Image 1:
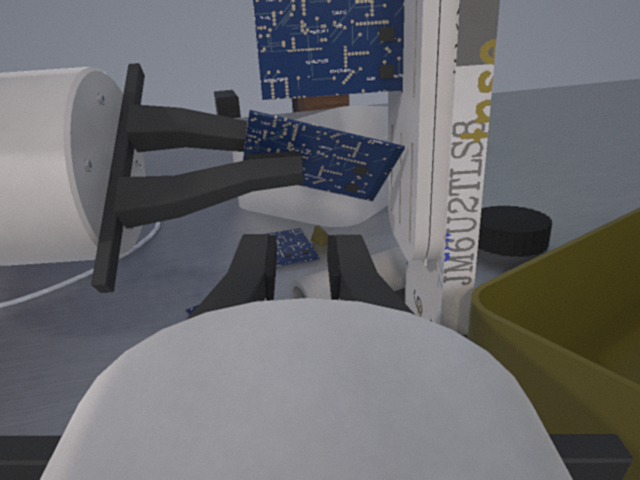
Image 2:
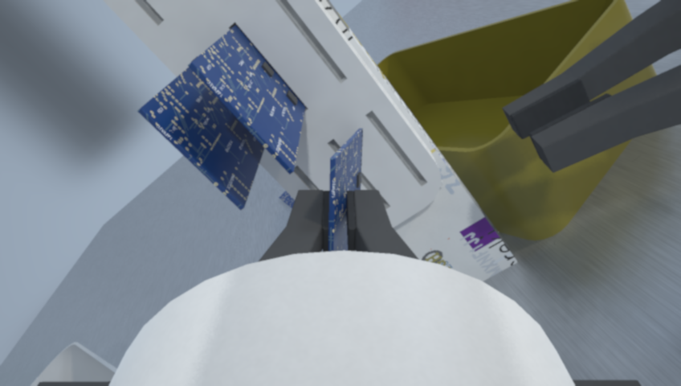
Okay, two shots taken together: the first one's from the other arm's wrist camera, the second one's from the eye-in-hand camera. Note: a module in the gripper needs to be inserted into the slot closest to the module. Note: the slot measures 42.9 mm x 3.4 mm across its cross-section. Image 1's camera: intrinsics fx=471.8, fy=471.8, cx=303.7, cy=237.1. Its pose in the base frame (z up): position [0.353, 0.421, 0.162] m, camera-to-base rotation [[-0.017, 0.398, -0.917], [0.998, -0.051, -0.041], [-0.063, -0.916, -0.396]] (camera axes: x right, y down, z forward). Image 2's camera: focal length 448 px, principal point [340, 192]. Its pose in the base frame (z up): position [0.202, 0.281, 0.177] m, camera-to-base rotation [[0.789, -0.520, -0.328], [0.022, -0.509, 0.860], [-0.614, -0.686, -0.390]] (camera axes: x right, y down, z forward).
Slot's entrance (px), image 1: [400, 180]
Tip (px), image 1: [387, 176]
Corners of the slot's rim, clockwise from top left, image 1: [400, 132], [402, 133], [400, 226], [398, 223]
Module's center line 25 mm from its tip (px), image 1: [333, 163]
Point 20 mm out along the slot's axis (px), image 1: [356, 183]
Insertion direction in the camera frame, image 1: [1.00, -0.07, 0.00]
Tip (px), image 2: [359, 175]
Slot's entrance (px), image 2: [360, 176]
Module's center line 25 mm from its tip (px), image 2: [350, 191]
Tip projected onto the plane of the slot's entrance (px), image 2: [358, 169]
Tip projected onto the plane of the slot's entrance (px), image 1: [401, 175]
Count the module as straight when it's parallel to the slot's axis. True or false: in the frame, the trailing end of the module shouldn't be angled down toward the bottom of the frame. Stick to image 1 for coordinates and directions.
False
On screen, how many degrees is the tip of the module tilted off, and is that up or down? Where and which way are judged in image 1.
16.1°, down
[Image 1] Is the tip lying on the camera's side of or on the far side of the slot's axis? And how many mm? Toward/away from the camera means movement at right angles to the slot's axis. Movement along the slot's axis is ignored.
2.2 mm to the camera's side
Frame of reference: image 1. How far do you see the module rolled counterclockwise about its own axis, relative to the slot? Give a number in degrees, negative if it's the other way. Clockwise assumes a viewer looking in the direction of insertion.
-38.4
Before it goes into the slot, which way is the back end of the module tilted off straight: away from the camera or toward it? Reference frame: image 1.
The back end is tilted 4.9° toward the camera.
